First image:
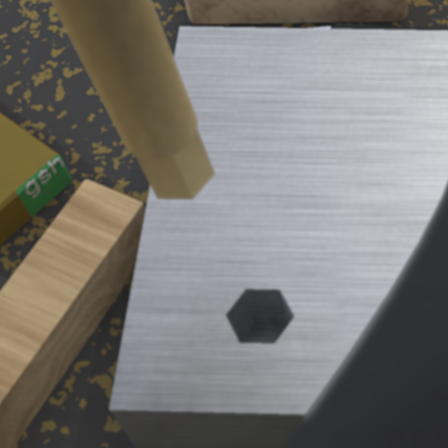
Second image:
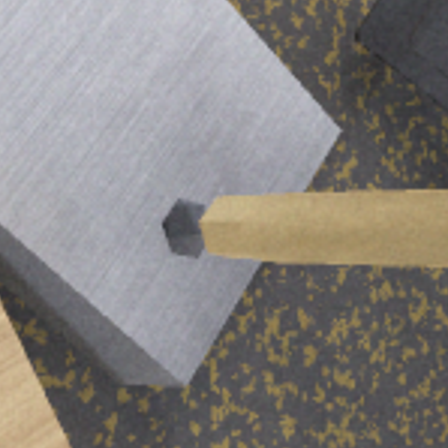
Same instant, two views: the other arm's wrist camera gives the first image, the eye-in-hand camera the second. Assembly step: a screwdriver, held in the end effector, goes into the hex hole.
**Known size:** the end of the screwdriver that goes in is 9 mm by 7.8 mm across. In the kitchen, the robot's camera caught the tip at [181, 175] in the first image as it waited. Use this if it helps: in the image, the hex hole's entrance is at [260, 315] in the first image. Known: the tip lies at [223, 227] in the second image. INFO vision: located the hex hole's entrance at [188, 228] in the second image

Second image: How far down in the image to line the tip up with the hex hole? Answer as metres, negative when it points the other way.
-0.0003
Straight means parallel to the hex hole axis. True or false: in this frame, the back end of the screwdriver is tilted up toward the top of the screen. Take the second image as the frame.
False
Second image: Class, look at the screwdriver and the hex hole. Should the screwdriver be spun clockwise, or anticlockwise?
anticlockwise
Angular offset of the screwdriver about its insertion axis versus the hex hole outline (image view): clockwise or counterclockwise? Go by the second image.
clockwise
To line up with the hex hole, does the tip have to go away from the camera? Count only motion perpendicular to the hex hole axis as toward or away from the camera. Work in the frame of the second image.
yes
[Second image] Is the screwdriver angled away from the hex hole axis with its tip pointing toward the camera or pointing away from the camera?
away
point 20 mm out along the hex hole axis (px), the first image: [241, 245]
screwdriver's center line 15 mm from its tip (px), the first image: [148, 101]
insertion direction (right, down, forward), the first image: [0.01, 0.52, 0.86]
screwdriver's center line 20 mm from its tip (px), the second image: [318, 227]
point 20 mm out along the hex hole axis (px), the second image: [272, 221]
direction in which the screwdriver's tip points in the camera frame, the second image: [-0.75, 0.05, 0.66]
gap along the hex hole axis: 0.0232 m
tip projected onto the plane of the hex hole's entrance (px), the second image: [124, 235]
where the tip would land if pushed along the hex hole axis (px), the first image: [210, 264]
